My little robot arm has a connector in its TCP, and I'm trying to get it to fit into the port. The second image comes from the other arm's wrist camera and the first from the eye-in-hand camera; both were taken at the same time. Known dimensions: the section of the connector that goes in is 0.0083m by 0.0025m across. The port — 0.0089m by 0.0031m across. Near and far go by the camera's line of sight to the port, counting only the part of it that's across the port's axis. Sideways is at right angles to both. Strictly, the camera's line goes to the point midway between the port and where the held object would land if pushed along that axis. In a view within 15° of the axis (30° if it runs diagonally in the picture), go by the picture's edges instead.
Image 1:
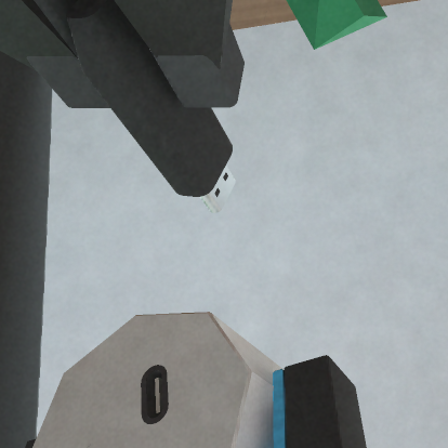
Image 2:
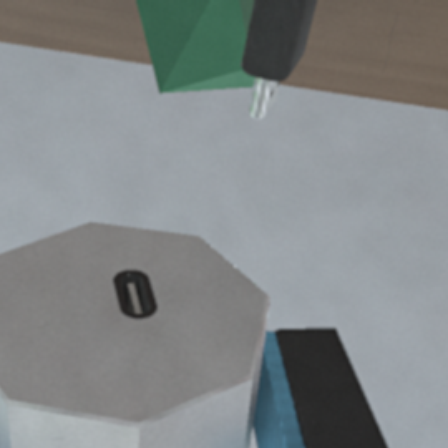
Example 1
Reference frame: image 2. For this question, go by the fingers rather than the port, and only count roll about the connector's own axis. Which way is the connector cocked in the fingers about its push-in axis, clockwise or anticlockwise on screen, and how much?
clockwise, 12°

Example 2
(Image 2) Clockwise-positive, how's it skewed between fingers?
+12°

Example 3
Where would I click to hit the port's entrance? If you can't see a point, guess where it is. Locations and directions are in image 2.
(134, 293)

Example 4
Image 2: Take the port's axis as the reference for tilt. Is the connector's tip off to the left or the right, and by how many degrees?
The left, 6°

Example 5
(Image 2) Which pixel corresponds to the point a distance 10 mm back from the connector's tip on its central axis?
(276, 42)

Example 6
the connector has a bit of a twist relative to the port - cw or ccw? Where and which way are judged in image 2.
cw

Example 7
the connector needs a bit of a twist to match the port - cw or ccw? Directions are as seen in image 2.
ccw

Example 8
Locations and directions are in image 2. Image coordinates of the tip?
(261, 106)

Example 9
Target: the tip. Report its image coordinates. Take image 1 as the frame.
(223, 196)

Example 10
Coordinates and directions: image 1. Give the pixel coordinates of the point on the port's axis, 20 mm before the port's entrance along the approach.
(64, 352)

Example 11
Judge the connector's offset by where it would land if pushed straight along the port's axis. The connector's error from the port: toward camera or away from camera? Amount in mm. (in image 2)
Away from camera, 30.9 mm.

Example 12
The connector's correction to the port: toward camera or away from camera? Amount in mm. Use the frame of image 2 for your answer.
Toward camera, 30.9 mm.

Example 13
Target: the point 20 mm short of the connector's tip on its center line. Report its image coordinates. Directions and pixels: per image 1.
(166, 109)

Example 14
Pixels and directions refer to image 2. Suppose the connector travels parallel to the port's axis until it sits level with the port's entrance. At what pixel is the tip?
(254, 176)

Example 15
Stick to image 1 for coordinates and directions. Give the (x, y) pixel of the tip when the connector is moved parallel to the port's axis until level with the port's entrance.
(254, 232)

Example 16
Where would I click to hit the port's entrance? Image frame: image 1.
(154, 393)
